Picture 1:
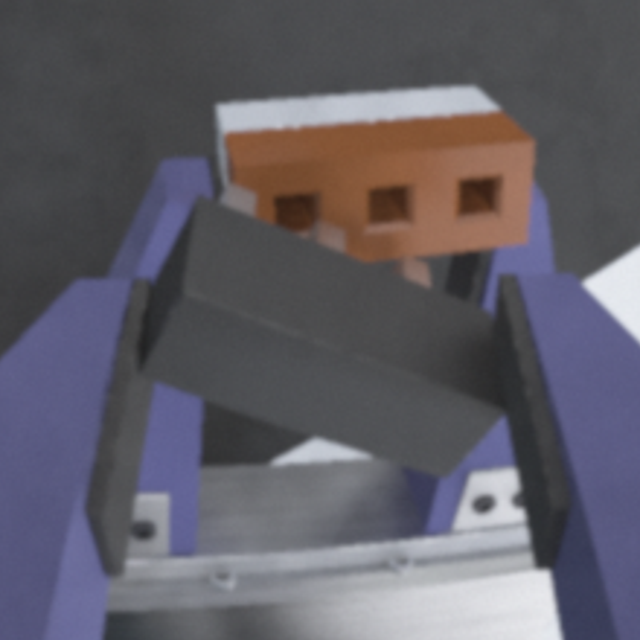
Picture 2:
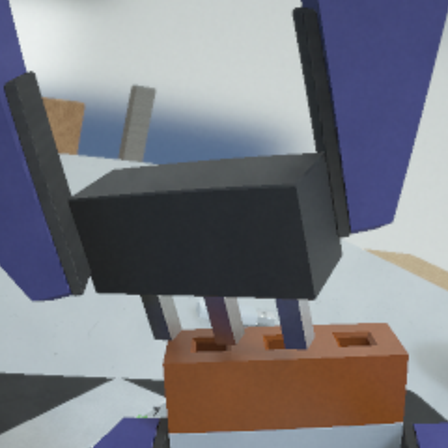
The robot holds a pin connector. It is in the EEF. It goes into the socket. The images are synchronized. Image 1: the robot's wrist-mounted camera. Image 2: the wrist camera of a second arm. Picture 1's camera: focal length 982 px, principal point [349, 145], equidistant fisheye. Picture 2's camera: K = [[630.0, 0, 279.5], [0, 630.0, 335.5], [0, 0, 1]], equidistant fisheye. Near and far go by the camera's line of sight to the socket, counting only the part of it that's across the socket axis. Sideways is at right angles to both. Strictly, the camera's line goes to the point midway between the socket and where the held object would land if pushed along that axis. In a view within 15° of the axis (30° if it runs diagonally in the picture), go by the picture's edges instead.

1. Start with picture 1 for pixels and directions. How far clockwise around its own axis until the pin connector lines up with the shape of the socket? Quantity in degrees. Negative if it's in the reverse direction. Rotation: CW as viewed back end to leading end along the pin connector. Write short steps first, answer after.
Across its leading end, its midline runs from [223, 193] to [420, 273]
Matched to the socket, that would run from [213, 235] to [434, 234]
So it's rolled about 27° clockwise
=> -27
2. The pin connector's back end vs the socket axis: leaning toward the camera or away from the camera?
Away
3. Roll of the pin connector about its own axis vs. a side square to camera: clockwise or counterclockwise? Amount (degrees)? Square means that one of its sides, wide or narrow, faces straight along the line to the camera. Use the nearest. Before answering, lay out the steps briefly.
Across its leading end, its midline runs from [223, 193] to [420, 273]
Square to the camera, that would run from [214, 236] to [435, 233]
So it's rolled about 28° clockwise
=> 28° clockwise
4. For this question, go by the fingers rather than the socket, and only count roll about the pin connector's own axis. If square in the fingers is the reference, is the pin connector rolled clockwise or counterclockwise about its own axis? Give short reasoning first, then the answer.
Across its leading end, its midline runs from [223, 193] to [420, 273]
Square in the fingers, that would run from [214, 236] to [435, 233]
So it's rolled about 28° clockwise
=> Clockwise
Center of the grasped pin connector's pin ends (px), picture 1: [324, 235]
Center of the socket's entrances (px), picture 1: [389, 207]
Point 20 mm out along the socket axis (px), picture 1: [435, 282]
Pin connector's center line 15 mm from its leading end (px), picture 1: [325, 314]
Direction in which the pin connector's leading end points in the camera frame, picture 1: [-0.03, -0.52, 0.86]
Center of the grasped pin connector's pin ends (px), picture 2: [230, 338]
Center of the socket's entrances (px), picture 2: [283, 341]
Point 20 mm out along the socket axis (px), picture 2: [283, 222]
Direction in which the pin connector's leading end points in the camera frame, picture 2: [0.17, 0.83, 0.53]
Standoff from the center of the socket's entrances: 1.7 mm
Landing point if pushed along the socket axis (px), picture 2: [231, 348]
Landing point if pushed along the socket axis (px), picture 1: [321, 229]
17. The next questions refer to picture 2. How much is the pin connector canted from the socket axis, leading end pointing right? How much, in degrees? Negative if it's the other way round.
10
